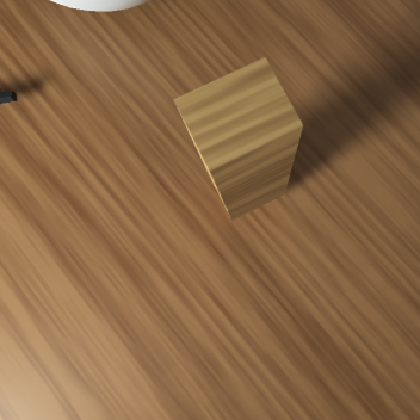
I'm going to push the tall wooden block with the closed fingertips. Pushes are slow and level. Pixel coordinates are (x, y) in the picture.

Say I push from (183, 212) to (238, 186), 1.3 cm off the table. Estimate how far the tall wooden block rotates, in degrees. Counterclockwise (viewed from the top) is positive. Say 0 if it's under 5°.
0
